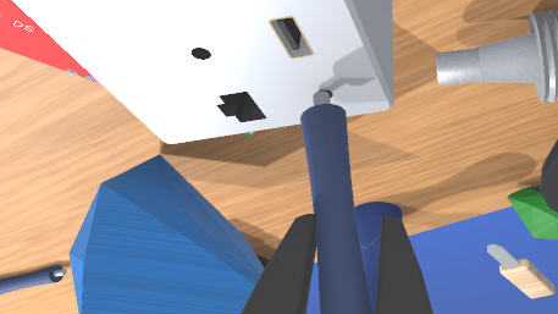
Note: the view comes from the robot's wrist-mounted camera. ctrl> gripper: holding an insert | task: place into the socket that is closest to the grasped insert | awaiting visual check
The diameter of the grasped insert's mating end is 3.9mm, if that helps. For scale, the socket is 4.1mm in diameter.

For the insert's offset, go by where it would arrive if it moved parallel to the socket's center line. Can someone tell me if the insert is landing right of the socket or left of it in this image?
It's landing left of it.
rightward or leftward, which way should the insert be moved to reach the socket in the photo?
rightward
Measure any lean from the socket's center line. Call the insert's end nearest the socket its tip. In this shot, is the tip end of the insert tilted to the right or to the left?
It's tilted to the left.
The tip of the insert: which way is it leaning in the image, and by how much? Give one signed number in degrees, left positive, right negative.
9°
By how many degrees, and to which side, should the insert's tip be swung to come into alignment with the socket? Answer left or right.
9 degrees, right
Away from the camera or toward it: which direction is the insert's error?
Toward the camera.
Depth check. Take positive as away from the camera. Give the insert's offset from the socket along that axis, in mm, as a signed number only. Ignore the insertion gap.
-1.2
